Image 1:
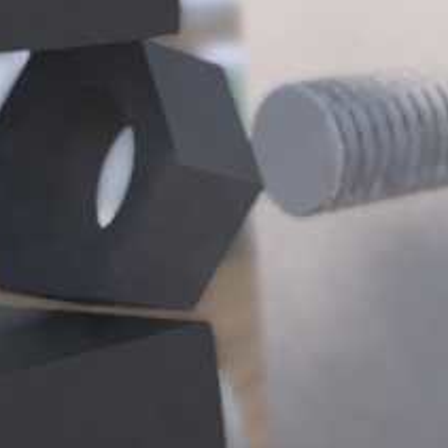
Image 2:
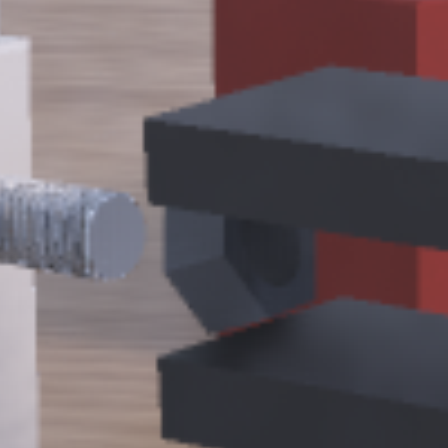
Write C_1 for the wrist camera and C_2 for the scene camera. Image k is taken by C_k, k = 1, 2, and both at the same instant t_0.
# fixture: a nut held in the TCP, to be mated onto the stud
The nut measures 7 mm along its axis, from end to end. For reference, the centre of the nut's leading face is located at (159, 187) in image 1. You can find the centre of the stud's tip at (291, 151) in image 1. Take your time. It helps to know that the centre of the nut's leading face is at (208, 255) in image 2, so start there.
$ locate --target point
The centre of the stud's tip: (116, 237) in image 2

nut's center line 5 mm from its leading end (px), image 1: (93, 171)
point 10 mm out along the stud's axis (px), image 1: (151, 176)
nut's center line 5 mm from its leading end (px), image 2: (253, 242)
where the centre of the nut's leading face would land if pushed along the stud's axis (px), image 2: (123, 241)
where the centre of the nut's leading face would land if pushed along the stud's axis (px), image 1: (301, 160)

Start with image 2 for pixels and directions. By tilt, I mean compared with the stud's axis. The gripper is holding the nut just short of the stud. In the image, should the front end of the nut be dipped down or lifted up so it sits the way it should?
up

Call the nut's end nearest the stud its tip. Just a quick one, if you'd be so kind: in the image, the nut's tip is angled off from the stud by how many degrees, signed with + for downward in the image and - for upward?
+20°

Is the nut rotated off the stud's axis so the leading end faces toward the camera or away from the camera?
toward

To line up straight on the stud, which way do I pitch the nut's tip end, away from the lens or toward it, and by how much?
Away from the lens, 5°

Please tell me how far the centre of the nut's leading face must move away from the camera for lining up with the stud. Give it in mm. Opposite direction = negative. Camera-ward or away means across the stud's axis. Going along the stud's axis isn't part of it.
-0.9

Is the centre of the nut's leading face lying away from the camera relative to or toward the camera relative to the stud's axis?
away
